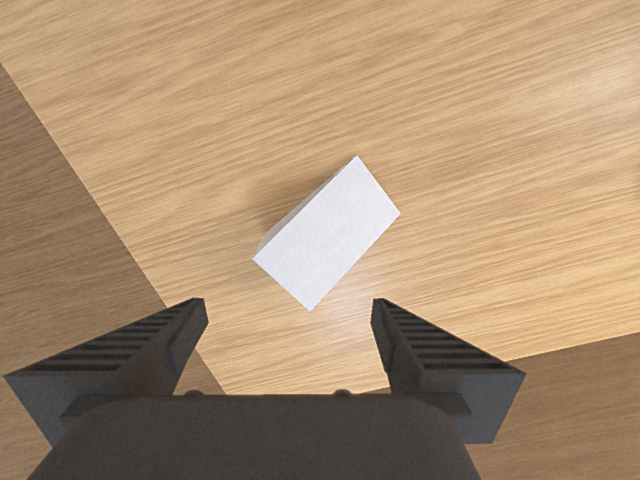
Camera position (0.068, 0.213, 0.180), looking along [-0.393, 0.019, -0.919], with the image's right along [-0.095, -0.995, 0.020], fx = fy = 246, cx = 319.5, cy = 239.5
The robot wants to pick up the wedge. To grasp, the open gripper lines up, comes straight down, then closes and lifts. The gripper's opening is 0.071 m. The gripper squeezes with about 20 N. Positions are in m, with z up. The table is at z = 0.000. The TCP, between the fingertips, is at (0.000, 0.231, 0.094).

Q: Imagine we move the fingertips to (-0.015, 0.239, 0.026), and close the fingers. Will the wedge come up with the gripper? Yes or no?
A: No

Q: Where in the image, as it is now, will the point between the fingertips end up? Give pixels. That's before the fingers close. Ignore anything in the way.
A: (290, 265)
